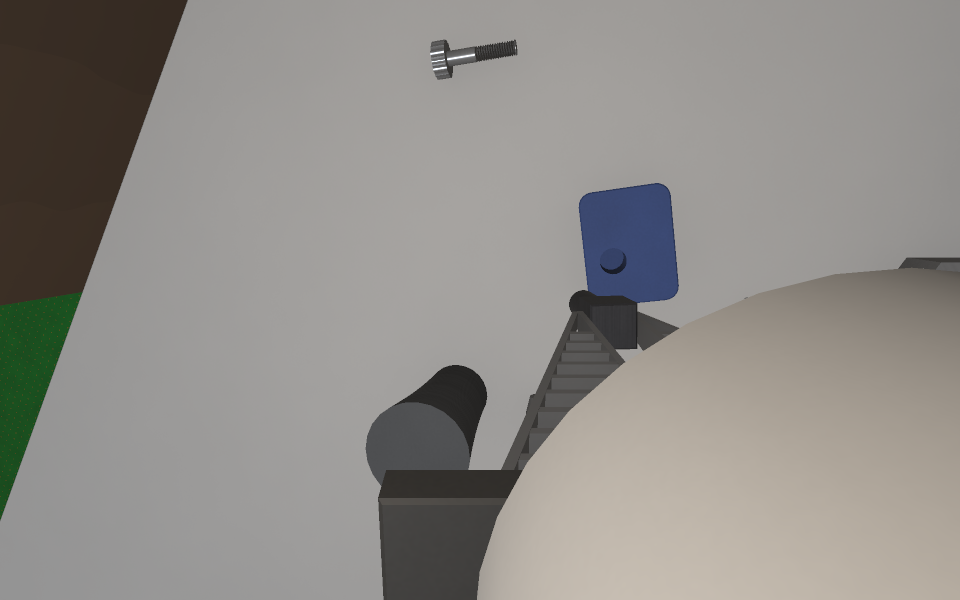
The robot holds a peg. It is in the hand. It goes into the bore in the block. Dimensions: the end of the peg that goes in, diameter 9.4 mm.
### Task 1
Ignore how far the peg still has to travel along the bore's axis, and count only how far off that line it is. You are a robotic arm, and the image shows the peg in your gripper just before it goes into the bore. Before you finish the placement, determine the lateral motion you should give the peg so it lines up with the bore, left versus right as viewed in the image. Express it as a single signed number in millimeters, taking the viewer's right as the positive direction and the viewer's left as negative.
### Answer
+10.9 mm
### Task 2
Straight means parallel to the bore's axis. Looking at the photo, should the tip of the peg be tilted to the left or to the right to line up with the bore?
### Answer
To the right.
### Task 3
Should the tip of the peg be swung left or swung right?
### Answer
It should be swung right.
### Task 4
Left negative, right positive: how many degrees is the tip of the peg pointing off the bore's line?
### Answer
-10.8°
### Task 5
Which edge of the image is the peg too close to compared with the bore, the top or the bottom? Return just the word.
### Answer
bottom
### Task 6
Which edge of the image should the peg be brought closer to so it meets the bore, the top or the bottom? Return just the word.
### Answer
top
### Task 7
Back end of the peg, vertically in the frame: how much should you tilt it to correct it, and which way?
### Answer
1.7°, down
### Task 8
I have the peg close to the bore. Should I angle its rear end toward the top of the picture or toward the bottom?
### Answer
Bottom
